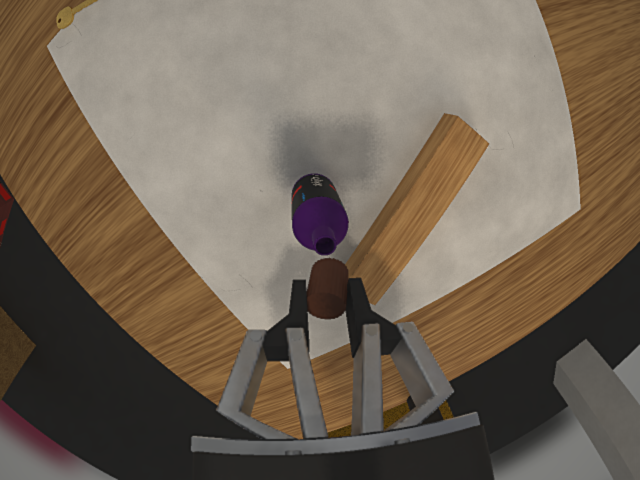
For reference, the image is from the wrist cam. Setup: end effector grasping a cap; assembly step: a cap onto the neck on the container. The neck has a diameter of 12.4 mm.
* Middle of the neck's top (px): (325, 245)
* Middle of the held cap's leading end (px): (329, 272)
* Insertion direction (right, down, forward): [-0.09, -0.45, 0.89]
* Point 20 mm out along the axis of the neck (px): (329, 265)
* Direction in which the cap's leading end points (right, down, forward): [0.12, -0.60, 0.79]
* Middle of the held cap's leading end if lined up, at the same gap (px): (329, 265)
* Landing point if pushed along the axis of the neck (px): (325, 251)
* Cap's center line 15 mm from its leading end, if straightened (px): (333, 290)
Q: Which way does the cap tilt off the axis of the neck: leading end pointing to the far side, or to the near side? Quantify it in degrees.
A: Near side, 8°
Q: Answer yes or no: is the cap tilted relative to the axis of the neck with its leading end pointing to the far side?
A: No
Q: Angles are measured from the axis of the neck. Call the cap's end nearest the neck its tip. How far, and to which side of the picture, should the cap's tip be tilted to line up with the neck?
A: 14° to the left
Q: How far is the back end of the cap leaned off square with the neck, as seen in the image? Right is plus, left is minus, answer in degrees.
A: -14°
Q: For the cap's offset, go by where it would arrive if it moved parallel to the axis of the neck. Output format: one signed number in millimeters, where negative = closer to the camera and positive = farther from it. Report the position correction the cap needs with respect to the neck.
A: -3.6
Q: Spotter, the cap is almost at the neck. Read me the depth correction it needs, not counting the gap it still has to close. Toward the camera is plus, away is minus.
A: +3.6 mm
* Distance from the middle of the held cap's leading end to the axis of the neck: 3.7 mm
